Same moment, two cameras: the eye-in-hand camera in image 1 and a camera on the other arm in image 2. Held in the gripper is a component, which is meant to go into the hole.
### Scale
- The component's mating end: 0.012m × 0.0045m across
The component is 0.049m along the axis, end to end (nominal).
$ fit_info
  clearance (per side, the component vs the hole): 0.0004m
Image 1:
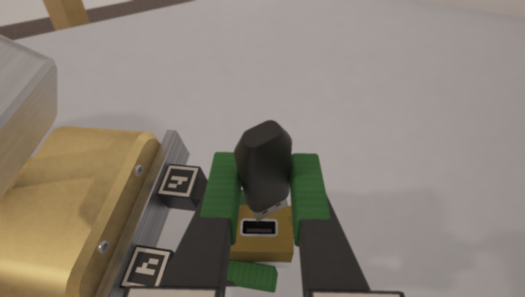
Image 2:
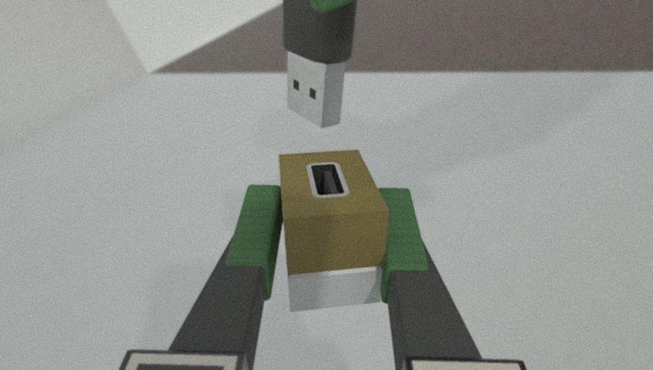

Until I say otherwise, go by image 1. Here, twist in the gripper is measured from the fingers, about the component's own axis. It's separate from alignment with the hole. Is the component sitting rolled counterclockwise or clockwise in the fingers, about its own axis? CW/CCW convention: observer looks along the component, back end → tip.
counterclockwise
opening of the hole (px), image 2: (326, 178)
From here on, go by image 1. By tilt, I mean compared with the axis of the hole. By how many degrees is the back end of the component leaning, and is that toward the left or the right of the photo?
3°, toward the left.
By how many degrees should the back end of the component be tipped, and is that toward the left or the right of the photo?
3°, toward the right.
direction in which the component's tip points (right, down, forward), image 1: [0.05, 0.52, 0.85]
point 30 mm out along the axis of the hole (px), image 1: (258, 192)
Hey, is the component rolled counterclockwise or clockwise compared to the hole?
counterclockwise
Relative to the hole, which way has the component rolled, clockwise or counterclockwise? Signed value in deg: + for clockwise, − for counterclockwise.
-30
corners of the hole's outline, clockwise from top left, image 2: (310, 165), (334, 164), (345, 193), (317, 195)
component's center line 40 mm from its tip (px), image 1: (263, 152)
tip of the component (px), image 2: (312, 115)
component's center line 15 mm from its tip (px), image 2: (316, 36)
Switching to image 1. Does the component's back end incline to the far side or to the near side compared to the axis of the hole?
near side
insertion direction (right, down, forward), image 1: [0.00, 0.57, 0.82]
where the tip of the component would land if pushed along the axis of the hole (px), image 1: (268, 222)
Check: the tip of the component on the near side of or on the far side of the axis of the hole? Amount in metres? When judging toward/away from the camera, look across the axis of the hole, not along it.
far side, 0.002 m
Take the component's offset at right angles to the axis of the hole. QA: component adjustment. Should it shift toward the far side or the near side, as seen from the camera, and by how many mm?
Near side, 2 mm
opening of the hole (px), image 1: (259, 227)
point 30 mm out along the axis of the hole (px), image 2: (326, 21)
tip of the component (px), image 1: (269, 208)
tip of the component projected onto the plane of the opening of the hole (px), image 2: (313, 171)
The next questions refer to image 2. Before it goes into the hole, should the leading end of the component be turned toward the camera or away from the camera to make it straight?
toward
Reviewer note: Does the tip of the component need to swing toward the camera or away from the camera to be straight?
The tip needs to swing 2° toward the camera.
